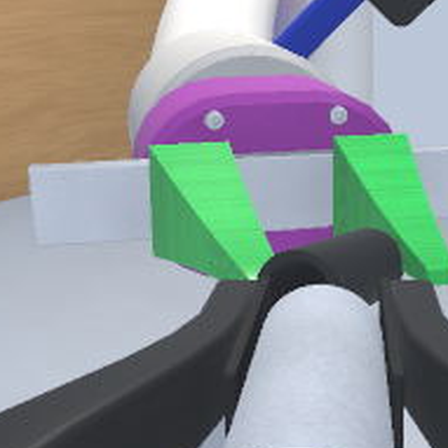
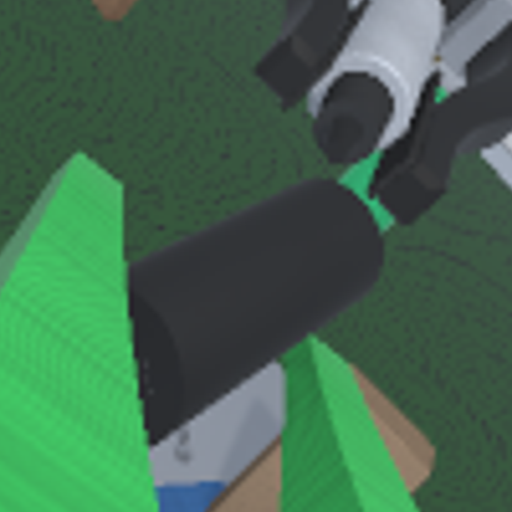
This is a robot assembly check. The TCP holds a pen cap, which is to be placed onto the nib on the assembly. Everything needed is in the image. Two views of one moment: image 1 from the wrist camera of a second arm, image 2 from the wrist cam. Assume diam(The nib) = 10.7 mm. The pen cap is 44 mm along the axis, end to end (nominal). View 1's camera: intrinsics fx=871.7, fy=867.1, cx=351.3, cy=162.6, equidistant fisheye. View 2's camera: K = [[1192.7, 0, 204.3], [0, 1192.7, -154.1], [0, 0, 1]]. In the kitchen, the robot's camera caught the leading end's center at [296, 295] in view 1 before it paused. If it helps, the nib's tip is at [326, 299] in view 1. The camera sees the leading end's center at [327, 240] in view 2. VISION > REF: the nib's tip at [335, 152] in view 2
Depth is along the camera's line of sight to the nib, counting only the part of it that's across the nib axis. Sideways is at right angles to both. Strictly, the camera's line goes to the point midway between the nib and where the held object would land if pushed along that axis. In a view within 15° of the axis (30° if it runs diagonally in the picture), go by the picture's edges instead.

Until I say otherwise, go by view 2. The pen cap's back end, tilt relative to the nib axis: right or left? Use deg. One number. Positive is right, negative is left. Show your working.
Leading end at [327, 240]
30 mm back along its center line: [197, 317]
If it were straight, that would be at [272, 370]
The difference has a component of 90.5 px left
At about 9.64 px/mm, that's 90.5 / 9.64 = 9.4 mm
Its back end leans asin(9.4 / 30) = 18° that way, so its leading end points right
Final answer: -18

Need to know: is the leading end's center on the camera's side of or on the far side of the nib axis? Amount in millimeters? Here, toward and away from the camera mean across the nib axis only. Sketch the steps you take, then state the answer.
View 2: leading end at [327, 240], nib at [335, 152]
View 1: leading end at [296, 295], nib at [326, 299]
Let g be the gap along the axis, d the offset away from view 2's camera, and s the offset to the right in view 2
s ≈ 3.8 mm
In view 2 it looks 10.2 mm out along the axis: 0.42 g + 0.91 d - 0.02 s = 10.2
In view 1 it looks 0.2 mm out along the axis: 0.28 g - 0.93 d + 0.25 s = 0.2
Solving: g = 13.7 mm, d = 4.9 mm
Final answer: 4.9 mm to the far side
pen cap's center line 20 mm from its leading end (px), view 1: [333, 279]
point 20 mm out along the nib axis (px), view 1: [329, 268]
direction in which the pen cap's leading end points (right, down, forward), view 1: [-0.29, 0.01, -0.96]
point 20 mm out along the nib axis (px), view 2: [305, 214]
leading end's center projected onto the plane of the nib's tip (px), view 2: [346, 196]
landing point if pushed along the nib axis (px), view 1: [291, 319]

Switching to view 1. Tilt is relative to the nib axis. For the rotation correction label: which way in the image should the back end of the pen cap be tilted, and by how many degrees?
Left, 18°

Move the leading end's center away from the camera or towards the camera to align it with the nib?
towards

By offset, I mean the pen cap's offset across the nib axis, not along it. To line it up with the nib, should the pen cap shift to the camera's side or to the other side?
the camera's side
